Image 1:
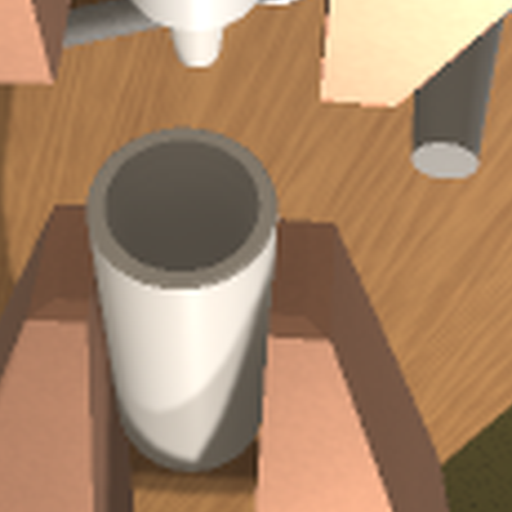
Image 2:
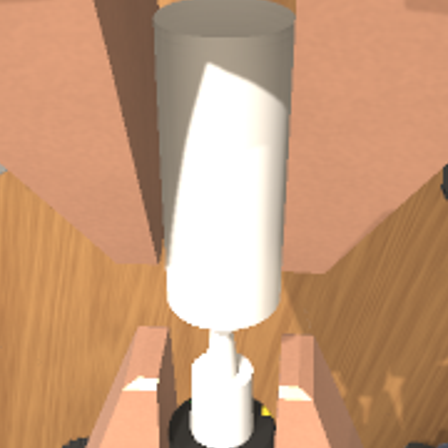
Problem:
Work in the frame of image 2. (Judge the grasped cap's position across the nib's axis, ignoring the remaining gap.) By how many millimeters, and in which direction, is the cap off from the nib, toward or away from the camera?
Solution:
6.2 mm toward the camera

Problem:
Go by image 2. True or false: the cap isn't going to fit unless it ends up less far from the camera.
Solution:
False
